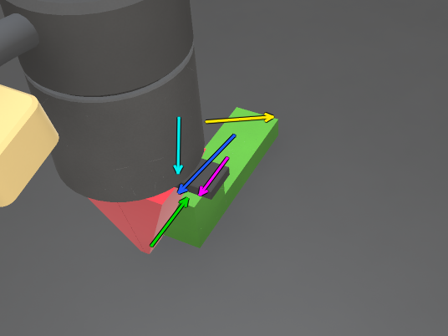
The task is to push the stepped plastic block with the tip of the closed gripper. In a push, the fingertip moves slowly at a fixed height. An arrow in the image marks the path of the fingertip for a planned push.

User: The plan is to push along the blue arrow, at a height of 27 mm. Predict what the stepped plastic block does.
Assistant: It slides along with almost no turn.
